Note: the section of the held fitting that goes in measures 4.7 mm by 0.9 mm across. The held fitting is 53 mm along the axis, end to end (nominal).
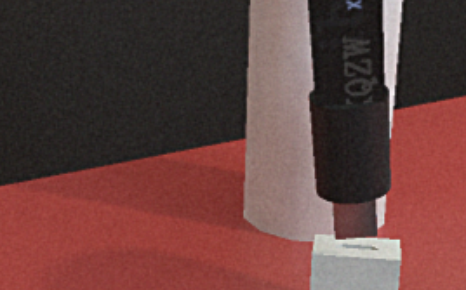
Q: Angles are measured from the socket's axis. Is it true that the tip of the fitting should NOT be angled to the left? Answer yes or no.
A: no
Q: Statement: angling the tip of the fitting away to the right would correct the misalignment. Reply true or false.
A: false
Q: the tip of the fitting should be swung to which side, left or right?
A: left
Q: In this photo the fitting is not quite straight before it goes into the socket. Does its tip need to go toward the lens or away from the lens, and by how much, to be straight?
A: Toward the lens, 22°
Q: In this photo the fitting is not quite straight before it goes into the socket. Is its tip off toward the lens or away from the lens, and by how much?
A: Away from the lens, 22°
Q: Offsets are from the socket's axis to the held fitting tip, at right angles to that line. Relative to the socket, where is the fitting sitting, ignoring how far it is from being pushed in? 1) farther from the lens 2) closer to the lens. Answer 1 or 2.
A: 2
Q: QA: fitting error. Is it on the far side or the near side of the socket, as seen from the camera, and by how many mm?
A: Near side, 3 mm
